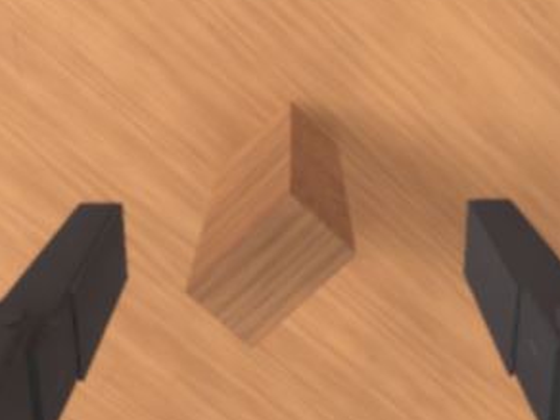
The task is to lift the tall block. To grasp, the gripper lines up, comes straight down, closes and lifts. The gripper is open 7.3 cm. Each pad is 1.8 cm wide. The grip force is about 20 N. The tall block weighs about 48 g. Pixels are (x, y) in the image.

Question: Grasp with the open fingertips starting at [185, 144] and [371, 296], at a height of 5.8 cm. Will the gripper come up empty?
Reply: No
